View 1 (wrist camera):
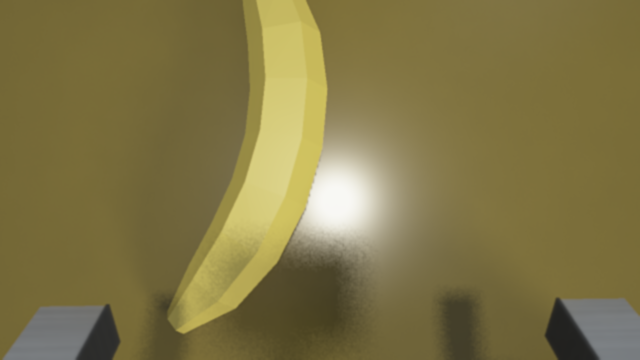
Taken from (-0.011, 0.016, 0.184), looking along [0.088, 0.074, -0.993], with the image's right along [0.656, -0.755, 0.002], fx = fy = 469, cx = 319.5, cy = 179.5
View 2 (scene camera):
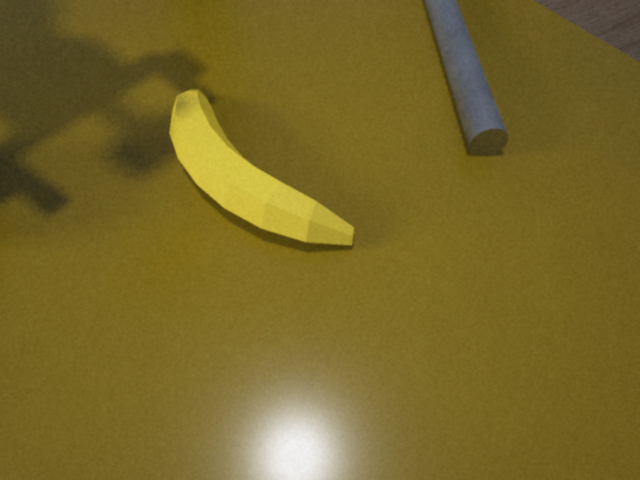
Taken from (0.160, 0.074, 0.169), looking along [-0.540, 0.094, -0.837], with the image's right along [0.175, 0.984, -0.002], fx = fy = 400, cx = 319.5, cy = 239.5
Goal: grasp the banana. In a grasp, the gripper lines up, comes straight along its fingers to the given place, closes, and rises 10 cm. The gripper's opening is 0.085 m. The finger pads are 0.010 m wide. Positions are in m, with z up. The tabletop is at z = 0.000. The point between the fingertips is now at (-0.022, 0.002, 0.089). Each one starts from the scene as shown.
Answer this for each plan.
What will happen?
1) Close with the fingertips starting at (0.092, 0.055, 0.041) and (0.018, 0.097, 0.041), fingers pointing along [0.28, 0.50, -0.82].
The fingers miss it, and close on air.
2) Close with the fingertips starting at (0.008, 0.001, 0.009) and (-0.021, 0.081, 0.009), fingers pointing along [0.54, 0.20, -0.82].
It's held firmly, and lifts cleanly.
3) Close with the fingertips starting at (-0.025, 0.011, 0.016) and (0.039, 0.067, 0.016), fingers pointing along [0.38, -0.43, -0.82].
A finger hits the banana on the way in.
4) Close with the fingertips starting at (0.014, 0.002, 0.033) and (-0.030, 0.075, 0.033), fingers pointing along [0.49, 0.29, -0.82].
The fingers miss it, and close on air.
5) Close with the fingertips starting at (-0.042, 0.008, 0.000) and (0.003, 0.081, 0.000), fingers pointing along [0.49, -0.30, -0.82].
A finger hits the table on the way in.
